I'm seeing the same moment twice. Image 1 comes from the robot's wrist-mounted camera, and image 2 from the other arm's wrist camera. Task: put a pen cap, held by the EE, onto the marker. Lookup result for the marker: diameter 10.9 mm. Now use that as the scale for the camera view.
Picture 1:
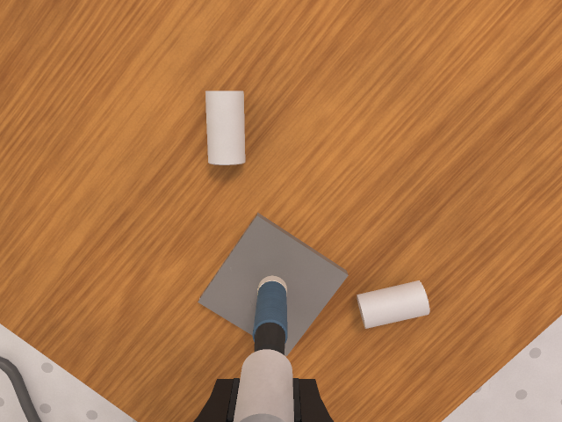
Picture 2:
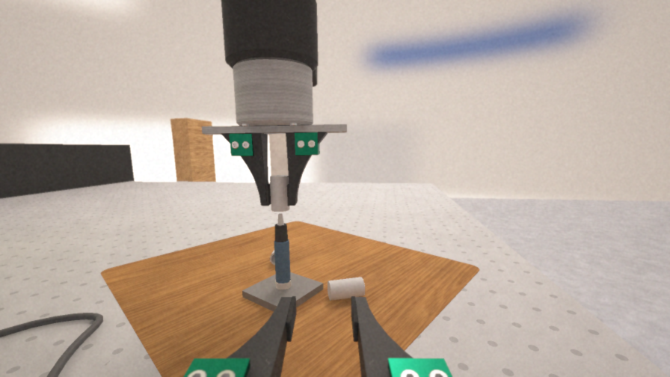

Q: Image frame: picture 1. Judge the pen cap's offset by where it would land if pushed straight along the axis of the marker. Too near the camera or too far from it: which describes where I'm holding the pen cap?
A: Too near the camera.

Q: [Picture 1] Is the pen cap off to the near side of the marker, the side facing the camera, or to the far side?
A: near

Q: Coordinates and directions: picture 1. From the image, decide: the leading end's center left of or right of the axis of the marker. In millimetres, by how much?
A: 0 mm

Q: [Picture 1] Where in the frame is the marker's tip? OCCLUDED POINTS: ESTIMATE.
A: (268, 373)

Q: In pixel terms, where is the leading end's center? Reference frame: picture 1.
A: (267, 371)

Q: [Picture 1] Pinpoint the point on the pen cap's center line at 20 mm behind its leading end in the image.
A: (264, 417)

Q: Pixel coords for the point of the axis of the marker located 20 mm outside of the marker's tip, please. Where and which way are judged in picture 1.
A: (265, 419)

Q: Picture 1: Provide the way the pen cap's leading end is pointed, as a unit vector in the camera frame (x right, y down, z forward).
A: [0.01, -0.22, 0.97]

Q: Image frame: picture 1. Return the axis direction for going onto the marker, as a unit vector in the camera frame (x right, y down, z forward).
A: [0.00, -0.23, 0.97]

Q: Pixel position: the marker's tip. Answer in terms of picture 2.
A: (280, 213)

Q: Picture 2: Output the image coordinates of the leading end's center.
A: (280, 209)

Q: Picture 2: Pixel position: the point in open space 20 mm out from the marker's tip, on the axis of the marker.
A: (279, 189)

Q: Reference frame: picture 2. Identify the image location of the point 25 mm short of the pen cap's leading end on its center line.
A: (279, 180)

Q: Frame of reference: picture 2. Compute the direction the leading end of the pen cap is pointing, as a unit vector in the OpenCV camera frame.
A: [0.02, 0.99, 0.14]

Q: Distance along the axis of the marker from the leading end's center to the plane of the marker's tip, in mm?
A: 3 mm

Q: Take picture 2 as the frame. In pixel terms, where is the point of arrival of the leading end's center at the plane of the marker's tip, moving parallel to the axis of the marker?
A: (280, 213)

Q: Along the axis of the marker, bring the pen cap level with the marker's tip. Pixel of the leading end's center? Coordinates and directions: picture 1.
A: (267, 366)
